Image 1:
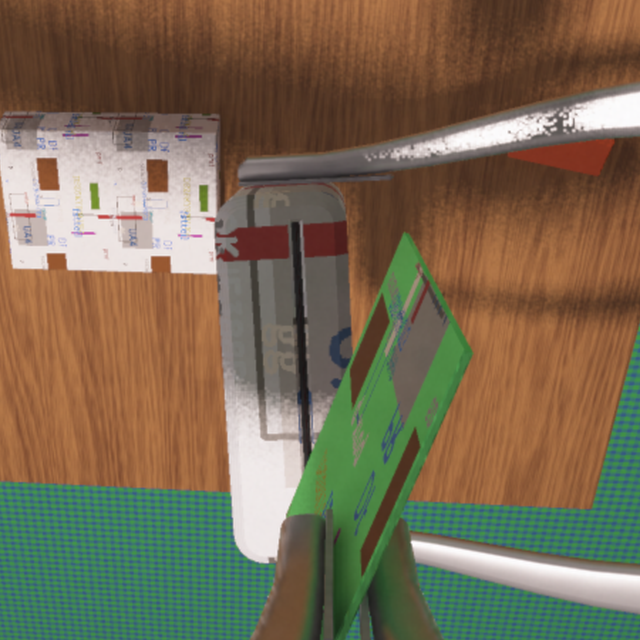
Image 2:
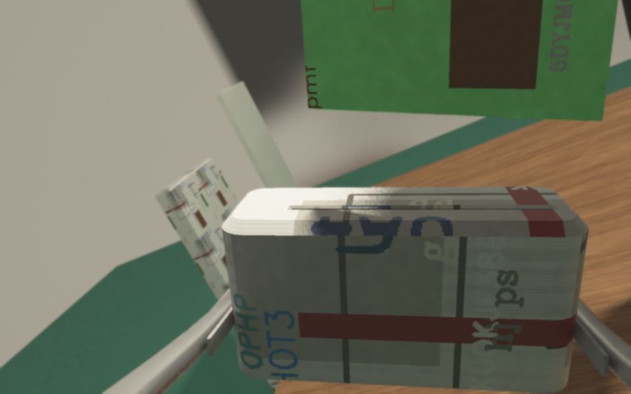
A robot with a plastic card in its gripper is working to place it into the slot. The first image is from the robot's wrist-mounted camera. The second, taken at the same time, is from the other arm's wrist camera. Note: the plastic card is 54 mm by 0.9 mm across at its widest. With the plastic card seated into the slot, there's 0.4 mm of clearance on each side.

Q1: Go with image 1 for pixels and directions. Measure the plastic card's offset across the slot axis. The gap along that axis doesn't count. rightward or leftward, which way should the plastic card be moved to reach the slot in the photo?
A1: leftward
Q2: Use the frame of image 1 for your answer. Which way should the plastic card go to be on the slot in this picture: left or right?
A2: left
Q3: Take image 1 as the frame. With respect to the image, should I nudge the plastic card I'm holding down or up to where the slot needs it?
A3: down
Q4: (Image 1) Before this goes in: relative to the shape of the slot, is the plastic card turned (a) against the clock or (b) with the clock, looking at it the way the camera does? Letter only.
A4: b
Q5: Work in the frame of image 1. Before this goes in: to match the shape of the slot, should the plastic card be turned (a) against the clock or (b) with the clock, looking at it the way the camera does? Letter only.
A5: a
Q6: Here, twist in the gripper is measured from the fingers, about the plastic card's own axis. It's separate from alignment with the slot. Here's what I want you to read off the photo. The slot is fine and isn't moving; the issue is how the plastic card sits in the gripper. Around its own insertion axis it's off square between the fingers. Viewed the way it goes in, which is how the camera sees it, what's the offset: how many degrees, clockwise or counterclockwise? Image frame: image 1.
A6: 23 degrees clockwise
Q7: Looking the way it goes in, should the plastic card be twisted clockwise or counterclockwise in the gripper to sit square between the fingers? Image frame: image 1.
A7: It should be twisted counterclockwise in the gripper.
